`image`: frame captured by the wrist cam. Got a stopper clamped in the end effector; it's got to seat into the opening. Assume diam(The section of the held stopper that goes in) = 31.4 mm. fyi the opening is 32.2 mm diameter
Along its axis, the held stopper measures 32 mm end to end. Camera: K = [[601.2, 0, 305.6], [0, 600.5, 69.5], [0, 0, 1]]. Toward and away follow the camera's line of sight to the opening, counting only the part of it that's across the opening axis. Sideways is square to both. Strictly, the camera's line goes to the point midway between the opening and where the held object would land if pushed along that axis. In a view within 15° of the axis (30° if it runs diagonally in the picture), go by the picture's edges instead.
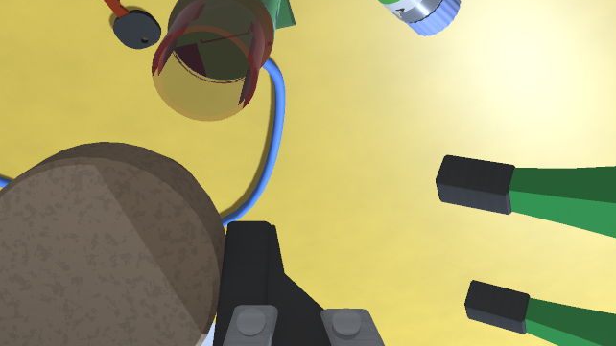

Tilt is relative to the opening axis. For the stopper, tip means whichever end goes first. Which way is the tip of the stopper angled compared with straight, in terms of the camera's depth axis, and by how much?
Away from the camera, 14.6°
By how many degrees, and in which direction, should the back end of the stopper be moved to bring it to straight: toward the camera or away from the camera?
14.6°, away from the camera
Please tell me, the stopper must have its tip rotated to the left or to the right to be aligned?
To the left.
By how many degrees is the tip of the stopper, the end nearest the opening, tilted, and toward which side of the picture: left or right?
7.0° to the right
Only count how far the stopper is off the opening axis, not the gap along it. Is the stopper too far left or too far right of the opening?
left
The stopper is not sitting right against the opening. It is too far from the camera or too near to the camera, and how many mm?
Too near to the camera, by 1.5 mm.
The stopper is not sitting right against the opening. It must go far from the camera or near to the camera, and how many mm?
Far from the camera, by 1.5 mm.
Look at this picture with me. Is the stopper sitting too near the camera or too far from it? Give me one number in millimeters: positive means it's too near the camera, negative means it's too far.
+1.5 mm
